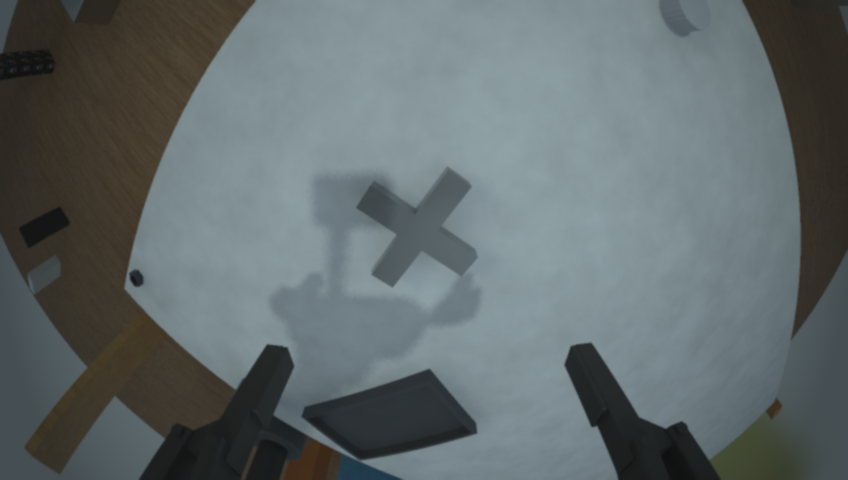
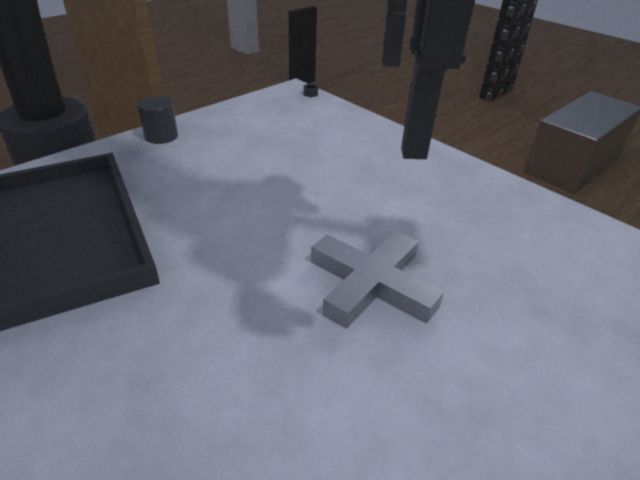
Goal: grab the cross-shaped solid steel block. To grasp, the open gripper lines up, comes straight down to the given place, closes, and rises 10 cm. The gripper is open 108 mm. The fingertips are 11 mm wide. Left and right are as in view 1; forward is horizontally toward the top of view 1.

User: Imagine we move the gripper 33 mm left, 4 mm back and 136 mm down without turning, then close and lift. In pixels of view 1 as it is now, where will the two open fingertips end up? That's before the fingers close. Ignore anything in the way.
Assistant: (318, 234) and (456, 233)

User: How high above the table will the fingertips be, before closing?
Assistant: 10 mm

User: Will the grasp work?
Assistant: Yes
